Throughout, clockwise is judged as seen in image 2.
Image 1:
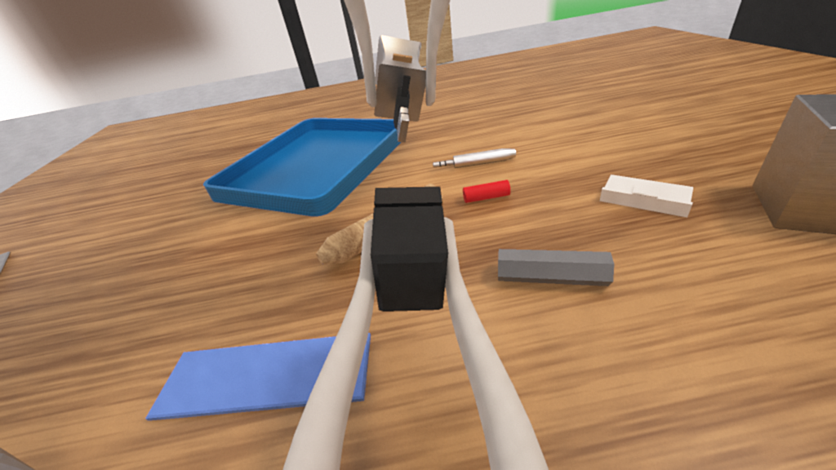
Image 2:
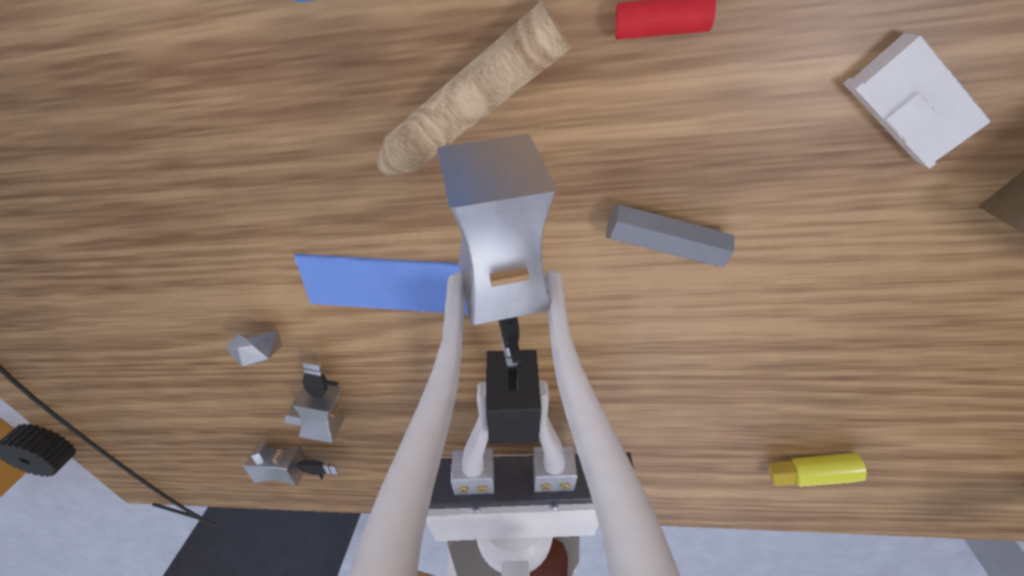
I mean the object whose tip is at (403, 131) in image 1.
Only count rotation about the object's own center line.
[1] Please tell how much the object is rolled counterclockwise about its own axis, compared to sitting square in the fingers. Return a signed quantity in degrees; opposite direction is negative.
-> 10
